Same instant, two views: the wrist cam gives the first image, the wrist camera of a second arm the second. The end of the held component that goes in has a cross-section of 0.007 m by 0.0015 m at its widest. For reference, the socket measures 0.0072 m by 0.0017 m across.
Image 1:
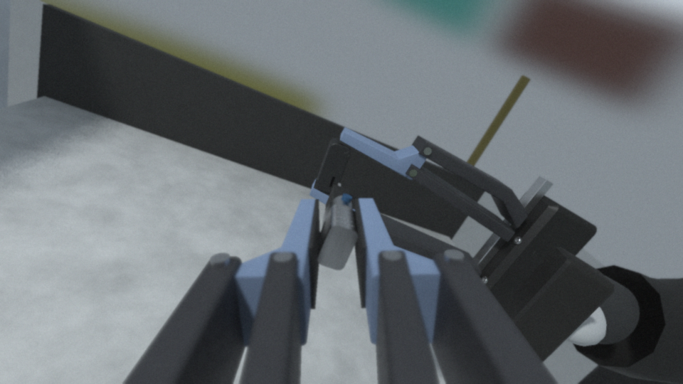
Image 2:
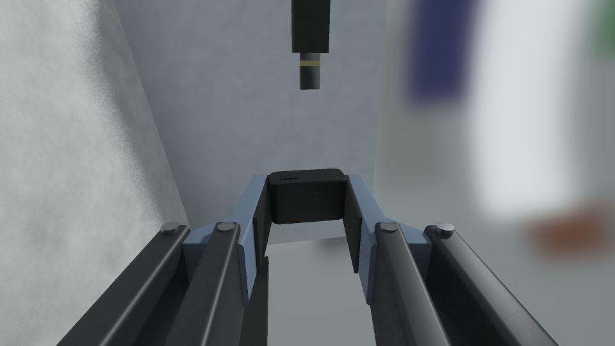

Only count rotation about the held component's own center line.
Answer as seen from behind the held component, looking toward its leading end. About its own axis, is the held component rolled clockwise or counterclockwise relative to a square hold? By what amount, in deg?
22° clockwise

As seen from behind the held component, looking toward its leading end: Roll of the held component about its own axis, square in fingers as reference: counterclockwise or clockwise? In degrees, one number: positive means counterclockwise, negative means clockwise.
-22

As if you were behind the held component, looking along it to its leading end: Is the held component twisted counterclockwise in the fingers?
no

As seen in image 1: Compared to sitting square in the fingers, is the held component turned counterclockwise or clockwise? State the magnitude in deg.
22° clockwise
